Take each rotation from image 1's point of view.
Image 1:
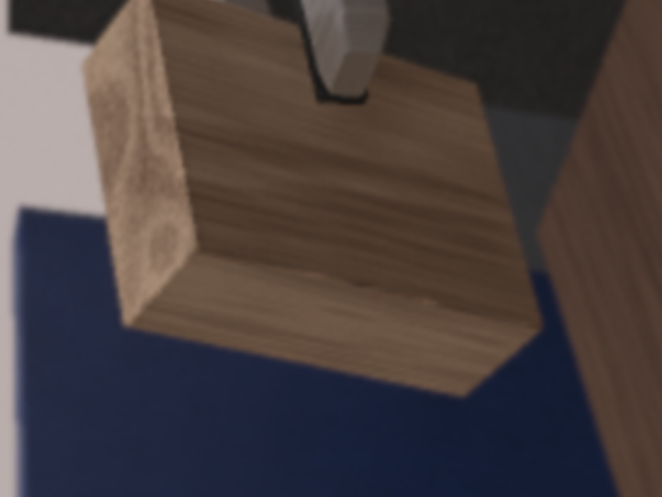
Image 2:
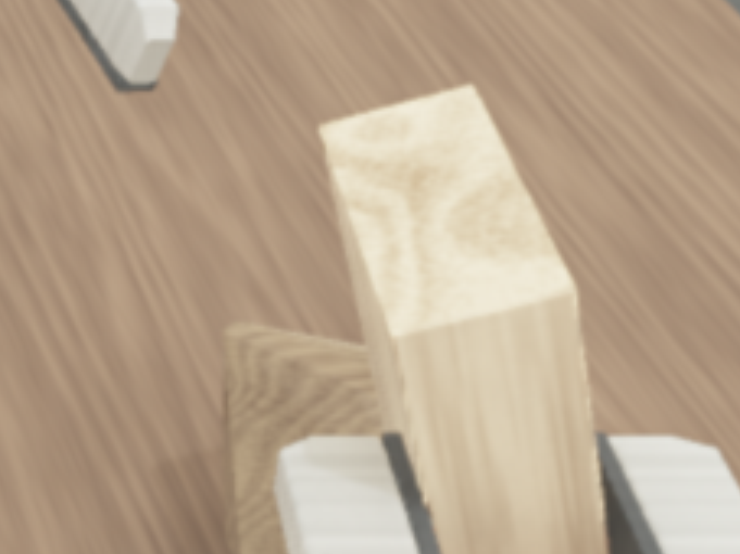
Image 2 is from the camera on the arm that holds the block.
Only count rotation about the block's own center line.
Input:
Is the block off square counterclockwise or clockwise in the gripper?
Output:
Clockwise

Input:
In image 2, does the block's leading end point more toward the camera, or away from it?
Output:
Away
